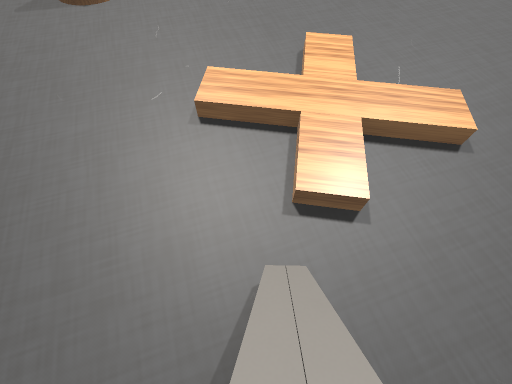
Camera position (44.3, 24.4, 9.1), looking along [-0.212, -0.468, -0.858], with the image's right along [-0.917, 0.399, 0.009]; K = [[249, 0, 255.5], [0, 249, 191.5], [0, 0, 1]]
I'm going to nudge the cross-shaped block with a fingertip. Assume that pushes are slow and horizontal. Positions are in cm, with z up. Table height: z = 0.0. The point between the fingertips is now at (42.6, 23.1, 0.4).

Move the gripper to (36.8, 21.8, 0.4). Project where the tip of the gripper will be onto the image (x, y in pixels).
(394, 187)

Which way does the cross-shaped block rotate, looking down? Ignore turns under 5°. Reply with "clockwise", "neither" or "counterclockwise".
counterclockwise
